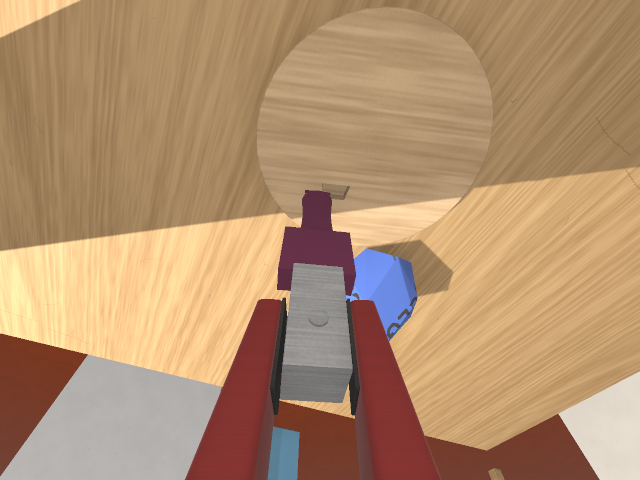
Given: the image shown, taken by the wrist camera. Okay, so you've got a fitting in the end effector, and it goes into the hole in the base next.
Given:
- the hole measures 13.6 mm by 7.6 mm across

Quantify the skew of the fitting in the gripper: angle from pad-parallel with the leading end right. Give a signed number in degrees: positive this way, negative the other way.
0
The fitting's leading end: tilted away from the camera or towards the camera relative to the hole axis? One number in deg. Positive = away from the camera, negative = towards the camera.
0
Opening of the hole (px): (334,192)
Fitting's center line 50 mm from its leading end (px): (316,265)
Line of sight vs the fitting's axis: 27 degrees
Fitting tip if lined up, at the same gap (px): (335,196)
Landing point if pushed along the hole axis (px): (317,192)
